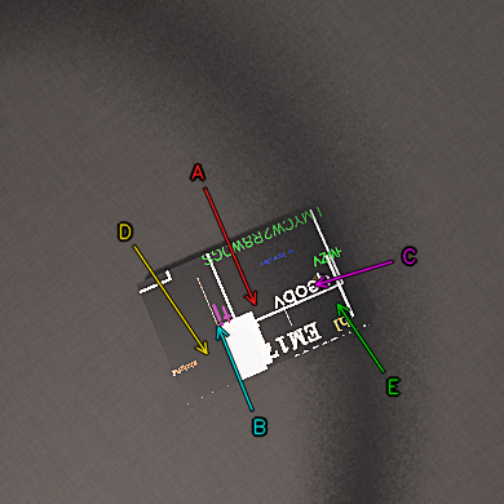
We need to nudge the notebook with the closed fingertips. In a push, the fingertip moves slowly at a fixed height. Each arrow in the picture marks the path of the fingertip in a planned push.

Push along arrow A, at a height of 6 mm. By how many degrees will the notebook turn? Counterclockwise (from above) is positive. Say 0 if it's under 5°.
0

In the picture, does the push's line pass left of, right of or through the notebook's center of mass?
Through it

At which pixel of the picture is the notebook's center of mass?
(254, 303)

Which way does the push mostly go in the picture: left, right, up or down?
down
